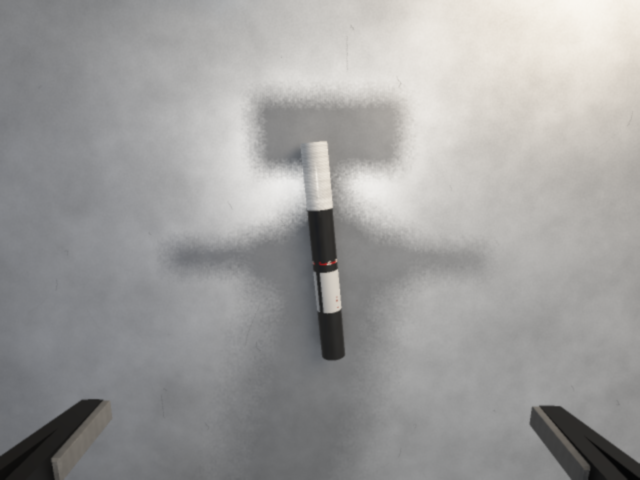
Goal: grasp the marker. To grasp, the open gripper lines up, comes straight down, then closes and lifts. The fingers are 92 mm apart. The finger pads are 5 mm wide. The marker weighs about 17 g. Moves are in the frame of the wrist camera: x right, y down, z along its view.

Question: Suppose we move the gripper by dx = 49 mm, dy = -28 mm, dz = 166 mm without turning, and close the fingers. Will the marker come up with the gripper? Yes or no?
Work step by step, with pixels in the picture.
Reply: Open fingertips: [324, 254] and [468, 256]
Their height above the table: 7 mm
Way in: a finger hits the marker at [323, 255].
Answer: No

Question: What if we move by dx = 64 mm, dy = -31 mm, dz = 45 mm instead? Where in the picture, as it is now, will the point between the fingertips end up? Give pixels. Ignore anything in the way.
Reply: [509, 261]

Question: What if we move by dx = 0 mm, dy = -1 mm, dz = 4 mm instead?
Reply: [320, 401]

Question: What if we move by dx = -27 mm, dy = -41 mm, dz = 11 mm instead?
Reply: [210, 226]

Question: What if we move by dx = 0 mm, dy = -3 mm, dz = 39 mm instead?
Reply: [320, 348]

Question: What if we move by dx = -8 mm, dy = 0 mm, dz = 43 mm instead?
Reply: [295, 355]

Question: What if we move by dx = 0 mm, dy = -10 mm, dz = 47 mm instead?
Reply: [320, 322]

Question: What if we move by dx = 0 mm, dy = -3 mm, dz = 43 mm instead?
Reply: [320, 346]

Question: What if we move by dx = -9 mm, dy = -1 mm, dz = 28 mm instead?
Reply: [288, 368]
